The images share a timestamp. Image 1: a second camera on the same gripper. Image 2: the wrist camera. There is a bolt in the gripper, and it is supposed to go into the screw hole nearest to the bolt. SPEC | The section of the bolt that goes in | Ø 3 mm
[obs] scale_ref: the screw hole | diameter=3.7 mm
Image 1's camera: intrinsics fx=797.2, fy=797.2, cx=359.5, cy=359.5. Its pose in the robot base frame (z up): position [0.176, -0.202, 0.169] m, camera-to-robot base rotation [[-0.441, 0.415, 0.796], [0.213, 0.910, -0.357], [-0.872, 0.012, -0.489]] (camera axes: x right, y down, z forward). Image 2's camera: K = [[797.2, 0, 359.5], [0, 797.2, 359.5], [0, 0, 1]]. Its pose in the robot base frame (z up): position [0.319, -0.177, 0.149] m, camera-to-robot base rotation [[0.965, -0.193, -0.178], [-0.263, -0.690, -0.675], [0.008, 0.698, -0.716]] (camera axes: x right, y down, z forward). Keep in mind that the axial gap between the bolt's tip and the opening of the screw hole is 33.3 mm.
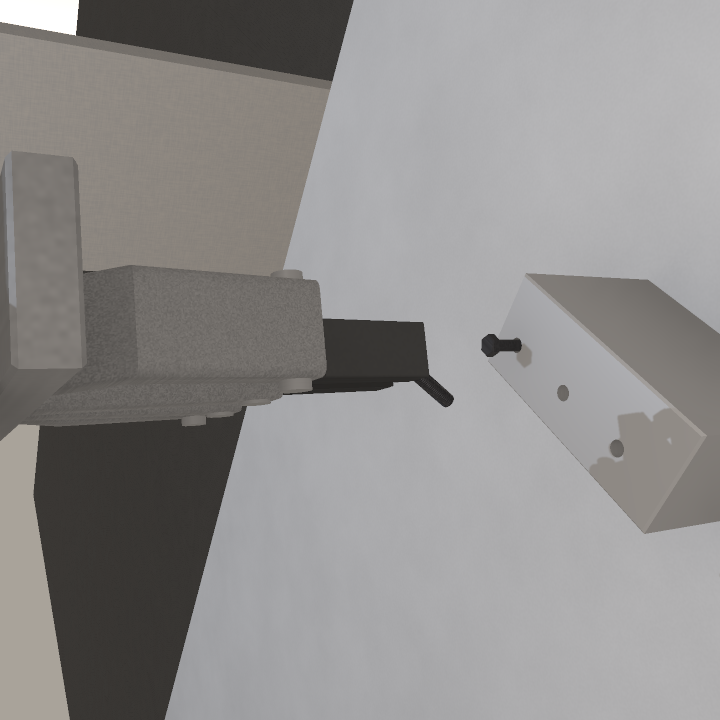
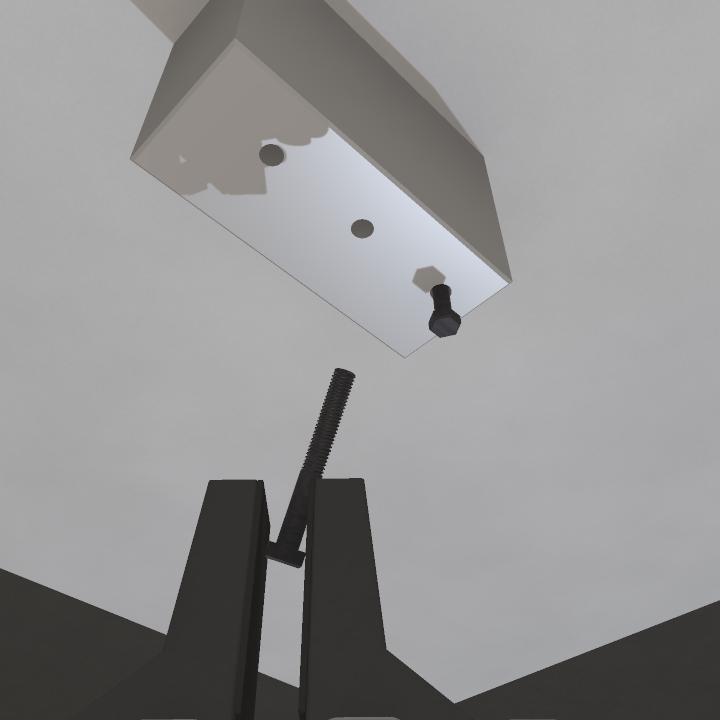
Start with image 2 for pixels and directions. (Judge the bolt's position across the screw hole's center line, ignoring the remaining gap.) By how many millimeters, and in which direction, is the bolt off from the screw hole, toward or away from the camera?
1 mm toward the camera
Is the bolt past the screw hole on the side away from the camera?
No
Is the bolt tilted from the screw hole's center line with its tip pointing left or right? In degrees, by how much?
18° right
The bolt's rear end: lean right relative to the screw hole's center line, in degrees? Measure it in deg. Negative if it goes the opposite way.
-18
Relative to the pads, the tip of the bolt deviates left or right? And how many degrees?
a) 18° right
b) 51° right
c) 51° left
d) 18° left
a
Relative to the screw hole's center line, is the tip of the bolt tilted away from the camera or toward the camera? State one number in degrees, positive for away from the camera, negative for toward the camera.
-30
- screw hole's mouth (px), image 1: (563, 393)
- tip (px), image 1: (447, 401)
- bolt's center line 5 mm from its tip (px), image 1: (434, 388)
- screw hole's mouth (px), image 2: (362, 228)
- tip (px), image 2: (345, 372)
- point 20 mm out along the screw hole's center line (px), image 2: (363, 310)
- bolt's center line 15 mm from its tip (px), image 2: (308, 482)
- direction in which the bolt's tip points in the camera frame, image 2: [0.30, -0.92, 0.26]
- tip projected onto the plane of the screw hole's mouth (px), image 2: (346, 224)
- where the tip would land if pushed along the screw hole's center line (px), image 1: (571, 395)
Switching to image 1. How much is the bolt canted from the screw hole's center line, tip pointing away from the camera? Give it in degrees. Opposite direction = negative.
18
